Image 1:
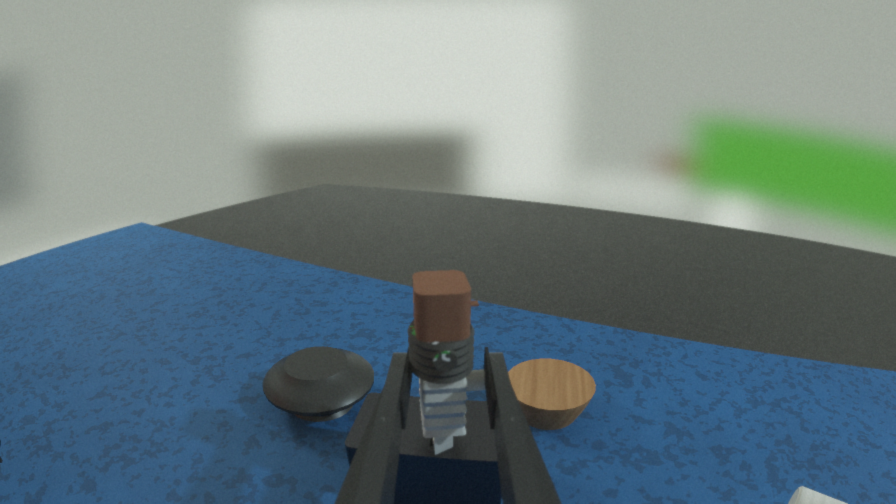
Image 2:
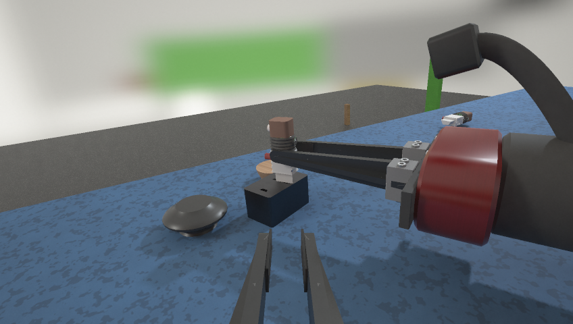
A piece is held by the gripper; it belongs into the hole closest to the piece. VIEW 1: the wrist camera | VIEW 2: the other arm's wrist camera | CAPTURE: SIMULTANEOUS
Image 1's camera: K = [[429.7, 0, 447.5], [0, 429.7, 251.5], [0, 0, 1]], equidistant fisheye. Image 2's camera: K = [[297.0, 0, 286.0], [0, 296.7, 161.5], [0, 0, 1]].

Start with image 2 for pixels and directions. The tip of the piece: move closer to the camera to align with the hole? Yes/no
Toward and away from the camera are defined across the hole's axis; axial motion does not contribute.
No
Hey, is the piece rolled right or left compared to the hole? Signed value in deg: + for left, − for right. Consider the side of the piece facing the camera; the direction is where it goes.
-13
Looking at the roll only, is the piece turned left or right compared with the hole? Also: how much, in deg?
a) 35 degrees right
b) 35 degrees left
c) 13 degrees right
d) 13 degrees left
c
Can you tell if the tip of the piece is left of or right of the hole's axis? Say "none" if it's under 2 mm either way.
Right
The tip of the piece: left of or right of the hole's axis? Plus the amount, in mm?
Right, 4 mm
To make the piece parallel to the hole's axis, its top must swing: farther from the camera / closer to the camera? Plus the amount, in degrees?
0 degrees
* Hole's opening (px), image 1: [443, 429]
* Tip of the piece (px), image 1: [441, 437]
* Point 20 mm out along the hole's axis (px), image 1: [442, 387]
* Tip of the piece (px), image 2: [285, 180]
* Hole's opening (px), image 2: [282, 180]
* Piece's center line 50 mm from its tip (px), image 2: [281, 131]
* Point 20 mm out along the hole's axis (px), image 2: [280, 161]
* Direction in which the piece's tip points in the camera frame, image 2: [0.07, 0.93, 0.37]
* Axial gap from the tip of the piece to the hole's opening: 0 mm
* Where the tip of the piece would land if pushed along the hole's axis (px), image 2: [285, 181]
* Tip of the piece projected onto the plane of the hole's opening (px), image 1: [441, 438]
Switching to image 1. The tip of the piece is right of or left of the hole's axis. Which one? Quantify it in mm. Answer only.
0 mm
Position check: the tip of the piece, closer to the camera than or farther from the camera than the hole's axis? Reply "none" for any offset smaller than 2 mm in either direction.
Closer
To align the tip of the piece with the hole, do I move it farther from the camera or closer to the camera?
Farther
